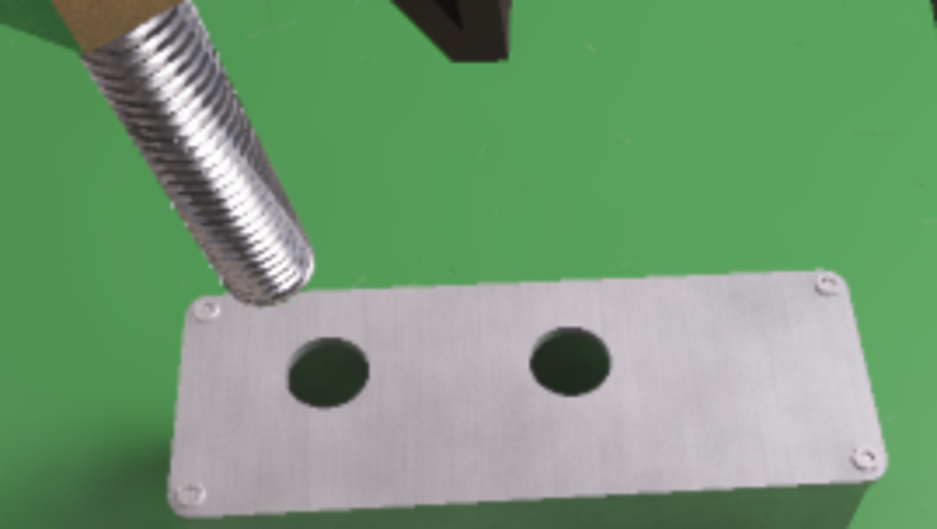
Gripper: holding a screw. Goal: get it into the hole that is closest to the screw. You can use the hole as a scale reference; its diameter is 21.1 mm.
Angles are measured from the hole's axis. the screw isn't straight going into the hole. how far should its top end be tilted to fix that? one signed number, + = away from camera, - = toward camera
+4°
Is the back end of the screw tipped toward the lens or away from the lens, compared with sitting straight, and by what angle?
Toward the lens, 4°
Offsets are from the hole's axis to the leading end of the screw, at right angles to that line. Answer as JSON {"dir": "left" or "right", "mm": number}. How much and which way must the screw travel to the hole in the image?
{"dir": "right", "mm": 7}
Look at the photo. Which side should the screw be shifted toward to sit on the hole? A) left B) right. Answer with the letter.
B
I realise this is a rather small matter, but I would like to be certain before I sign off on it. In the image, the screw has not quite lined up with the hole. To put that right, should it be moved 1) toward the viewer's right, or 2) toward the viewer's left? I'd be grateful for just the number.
1
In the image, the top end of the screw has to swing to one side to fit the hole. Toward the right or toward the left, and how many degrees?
Toward the right, 8°
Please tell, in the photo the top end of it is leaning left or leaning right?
left
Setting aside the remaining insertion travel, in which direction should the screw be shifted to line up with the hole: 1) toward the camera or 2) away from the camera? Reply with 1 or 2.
2
